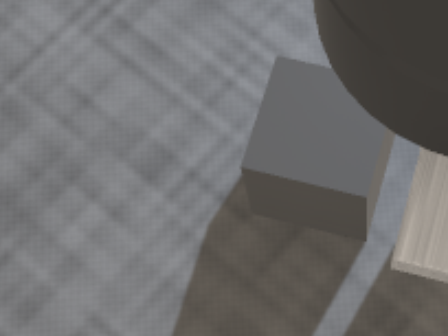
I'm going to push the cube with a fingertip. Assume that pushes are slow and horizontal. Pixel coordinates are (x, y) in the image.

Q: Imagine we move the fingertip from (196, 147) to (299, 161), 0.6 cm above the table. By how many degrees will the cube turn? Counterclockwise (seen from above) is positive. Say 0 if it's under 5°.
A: 0
